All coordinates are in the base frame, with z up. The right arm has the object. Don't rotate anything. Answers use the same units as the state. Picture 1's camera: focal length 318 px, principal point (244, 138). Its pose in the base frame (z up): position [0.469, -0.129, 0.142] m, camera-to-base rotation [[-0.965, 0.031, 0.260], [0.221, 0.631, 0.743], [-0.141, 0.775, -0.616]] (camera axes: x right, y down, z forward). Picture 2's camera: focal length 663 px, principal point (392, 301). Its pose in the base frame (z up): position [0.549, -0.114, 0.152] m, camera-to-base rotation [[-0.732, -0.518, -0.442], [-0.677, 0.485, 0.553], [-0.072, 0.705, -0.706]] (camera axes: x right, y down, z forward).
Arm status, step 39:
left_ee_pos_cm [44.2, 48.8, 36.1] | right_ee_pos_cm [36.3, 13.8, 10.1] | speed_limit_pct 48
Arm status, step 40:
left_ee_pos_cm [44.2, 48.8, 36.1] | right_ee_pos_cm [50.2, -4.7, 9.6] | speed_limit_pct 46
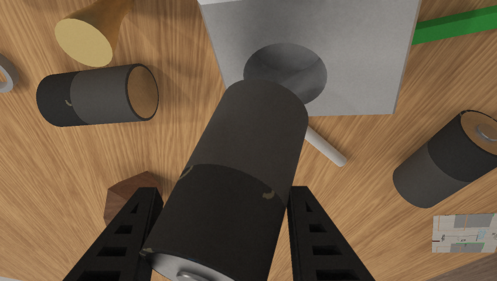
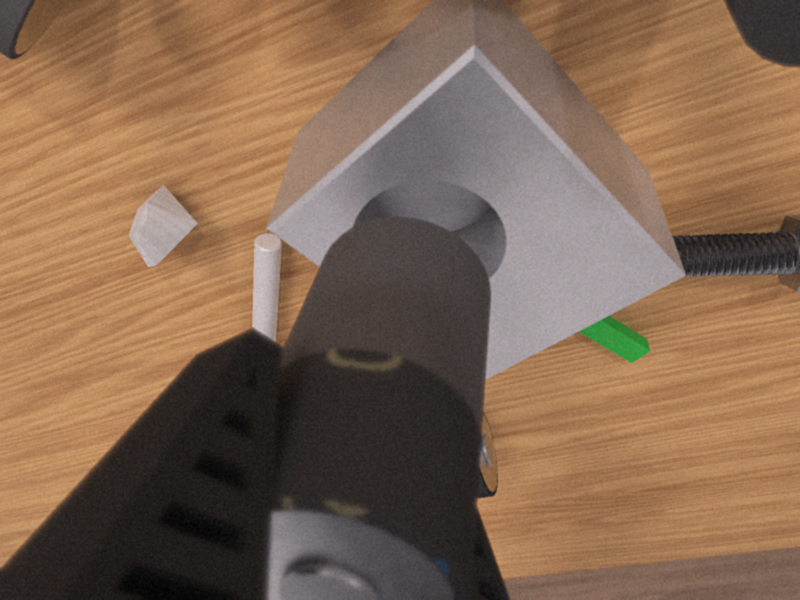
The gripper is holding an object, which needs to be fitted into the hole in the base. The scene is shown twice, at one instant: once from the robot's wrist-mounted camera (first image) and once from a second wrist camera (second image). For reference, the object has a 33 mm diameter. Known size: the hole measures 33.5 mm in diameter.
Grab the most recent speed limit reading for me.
46%

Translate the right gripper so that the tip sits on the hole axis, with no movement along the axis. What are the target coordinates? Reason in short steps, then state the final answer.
Now at [50.2, -4.7, 9.6]
Move by [-0.6, 0.1, 0.0]
x: 50.2 - 0.6 = 49.6
y: -4.7 + 0.1 = -4.6
z: 9.6 + 0.0 = 9.6
=> [49.6, -4.6, 9.6]
